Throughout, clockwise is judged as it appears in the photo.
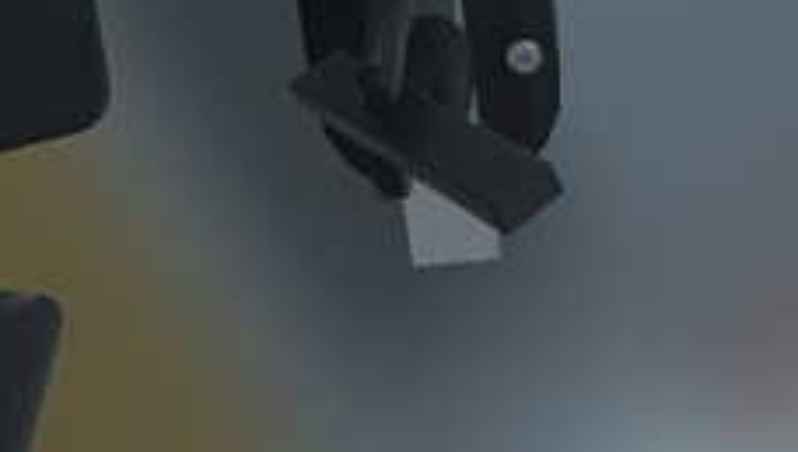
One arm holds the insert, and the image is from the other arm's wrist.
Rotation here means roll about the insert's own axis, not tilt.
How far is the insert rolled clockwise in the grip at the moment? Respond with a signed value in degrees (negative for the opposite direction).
-17
